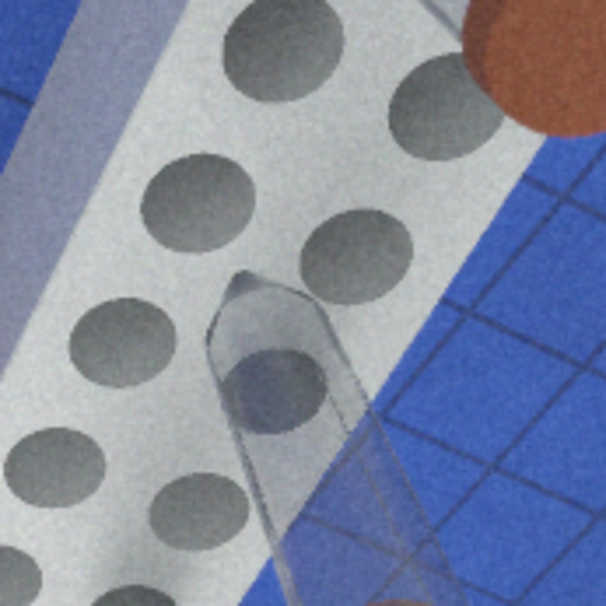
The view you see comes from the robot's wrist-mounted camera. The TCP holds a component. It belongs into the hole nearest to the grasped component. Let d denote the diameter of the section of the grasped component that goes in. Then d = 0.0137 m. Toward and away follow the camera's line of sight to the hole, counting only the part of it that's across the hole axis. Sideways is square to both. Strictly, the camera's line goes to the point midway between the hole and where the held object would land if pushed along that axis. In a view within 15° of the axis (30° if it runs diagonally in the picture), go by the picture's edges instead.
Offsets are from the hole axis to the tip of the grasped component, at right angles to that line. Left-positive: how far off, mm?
-1.3 mm
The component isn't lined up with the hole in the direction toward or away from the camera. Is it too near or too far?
Too far
